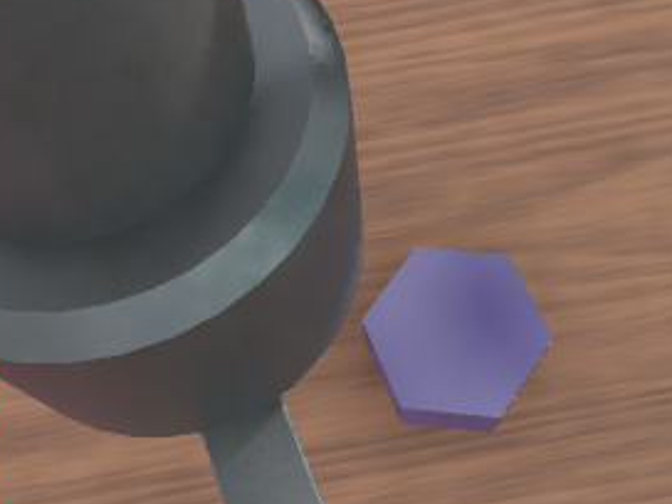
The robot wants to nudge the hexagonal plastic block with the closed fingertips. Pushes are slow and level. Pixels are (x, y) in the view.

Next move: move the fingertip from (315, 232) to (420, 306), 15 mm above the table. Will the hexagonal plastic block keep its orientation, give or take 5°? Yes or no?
Yes
